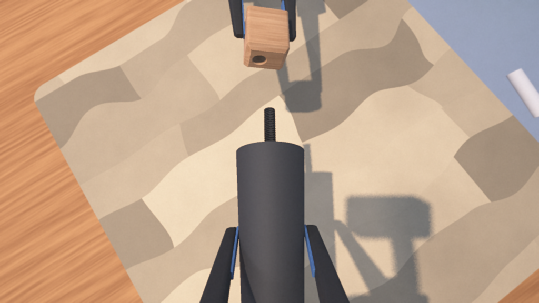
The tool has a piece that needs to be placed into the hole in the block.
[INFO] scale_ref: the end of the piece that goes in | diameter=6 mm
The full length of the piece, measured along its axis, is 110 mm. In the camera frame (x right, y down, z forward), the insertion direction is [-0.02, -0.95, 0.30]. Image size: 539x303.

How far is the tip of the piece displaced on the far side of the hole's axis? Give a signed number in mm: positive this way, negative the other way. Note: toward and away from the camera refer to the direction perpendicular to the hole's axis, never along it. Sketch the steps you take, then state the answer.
Leading end at (269, 109), hole at (259, 60)
Gap along the axis ≈ 26.5 mm
Pushed straight in, it lands at (268, 65)
Its miss has a component of 5.7 px away from the camera
Scale that way ≈ 1.15 px/mm
Offset = 5.7 / 1.15 = 5.0 mm
Answer: 5.0

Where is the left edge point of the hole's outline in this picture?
(252, 60)

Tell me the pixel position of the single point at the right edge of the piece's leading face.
(275, 109)

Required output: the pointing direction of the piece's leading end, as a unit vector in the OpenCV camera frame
[-0.01, -0.95, 0.31]

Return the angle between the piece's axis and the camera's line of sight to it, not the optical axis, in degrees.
63

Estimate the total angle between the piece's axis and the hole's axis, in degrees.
0
